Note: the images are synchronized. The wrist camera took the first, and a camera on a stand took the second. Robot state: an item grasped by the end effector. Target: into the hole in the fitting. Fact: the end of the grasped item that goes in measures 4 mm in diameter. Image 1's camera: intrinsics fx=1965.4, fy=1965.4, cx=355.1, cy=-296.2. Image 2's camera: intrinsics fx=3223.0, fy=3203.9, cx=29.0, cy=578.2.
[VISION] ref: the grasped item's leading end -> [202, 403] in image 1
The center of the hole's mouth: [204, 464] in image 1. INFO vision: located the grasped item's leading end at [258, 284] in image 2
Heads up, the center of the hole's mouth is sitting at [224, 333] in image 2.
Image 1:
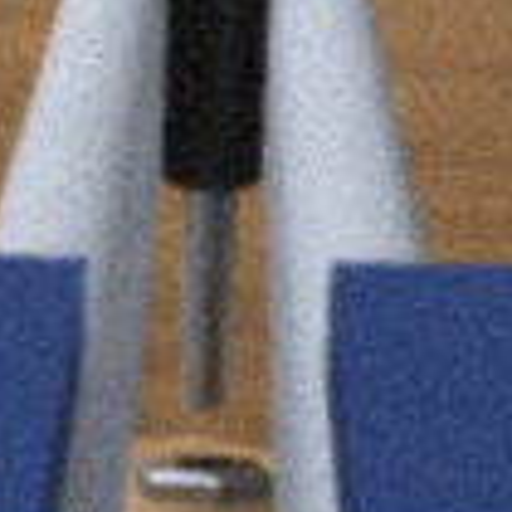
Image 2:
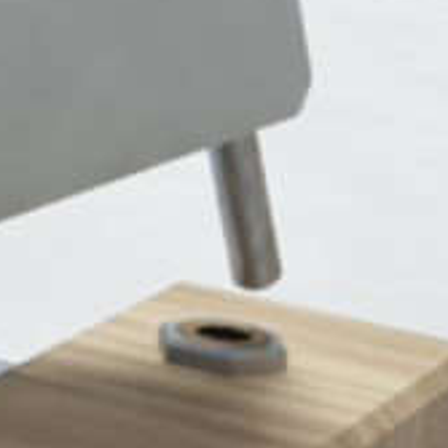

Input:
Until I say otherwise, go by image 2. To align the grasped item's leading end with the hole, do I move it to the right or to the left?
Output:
left
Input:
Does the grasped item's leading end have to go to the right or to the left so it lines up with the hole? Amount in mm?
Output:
2.1 mm left
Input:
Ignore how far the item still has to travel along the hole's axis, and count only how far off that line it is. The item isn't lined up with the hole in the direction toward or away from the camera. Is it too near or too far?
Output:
Too far
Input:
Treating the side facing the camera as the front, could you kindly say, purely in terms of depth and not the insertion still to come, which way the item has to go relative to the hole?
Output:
Toward the front
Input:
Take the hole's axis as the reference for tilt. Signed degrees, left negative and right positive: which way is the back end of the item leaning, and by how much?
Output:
-16°
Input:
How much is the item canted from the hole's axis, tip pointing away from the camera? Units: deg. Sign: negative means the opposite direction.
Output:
+9
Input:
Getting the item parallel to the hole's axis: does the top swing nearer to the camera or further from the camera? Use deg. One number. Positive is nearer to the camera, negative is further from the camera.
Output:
-9
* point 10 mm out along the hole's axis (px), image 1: [210, 321]
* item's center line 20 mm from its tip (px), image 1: [212, 146]
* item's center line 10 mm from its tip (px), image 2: [236, 163]
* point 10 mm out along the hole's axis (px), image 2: [240, 207]
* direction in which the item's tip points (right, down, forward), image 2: [0.20, 0.86, 0.46]
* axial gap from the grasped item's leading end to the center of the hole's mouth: 3.8 mm
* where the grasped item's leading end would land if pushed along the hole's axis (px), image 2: [252, 331]
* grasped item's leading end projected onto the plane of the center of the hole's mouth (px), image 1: [200, 457]
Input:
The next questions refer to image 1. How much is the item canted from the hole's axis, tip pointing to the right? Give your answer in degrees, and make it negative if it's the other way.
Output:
0
